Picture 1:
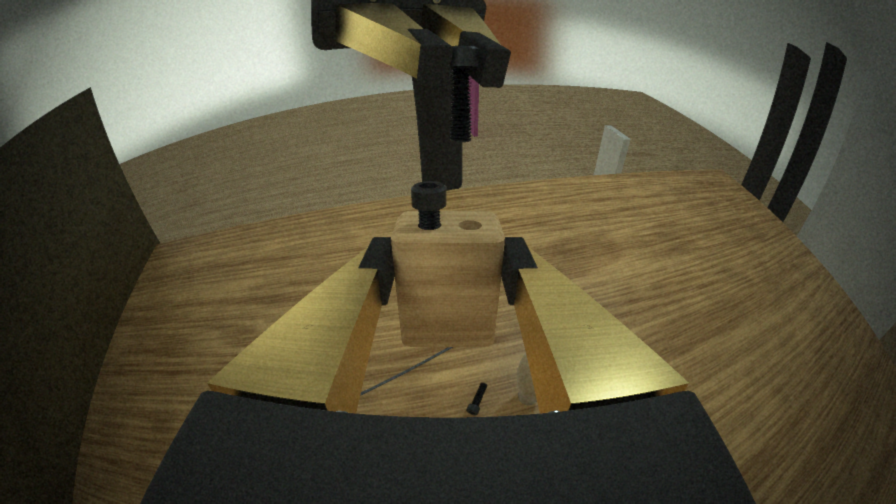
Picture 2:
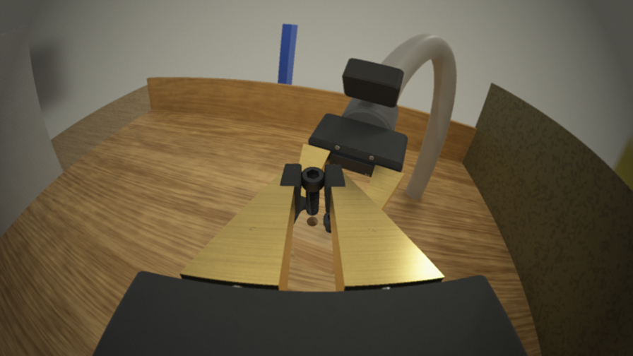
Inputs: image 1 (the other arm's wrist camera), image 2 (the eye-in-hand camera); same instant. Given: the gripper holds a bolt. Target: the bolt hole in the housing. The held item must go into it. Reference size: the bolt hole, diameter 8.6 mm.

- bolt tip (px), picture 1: [460, 140]
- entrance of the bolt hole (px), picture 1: [470, 225]
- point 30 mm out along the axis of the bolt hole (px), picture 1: [472, 143]
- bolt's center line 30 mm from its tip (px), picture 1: [461, 57]
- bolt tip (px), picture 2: [312, 210]
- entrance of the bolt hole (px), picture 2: [312, 221]
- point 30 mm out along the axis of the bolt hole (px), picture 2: [312, 197]
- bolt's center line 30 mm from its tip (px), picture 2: [312, 178]
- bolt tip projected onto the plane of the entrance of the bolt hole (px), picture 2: [312, 232]
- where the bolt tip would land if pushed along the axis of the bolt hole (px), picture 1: [459, 215]

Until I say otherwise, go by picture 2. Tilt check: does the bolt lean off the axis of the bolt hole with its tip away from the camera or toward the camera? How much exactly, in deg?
0 degrees

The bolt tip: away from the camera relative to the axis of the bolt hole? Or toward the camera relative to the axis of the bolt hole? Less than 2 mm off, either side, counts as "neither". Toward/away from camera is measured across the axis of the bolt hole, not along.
toward

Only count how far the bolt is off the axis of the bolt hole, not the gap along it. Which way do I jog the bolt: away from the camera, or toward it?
away

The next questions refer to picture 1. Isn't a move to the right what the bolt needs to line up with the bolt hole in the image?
Yes

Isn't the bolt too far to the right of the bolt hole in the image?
No
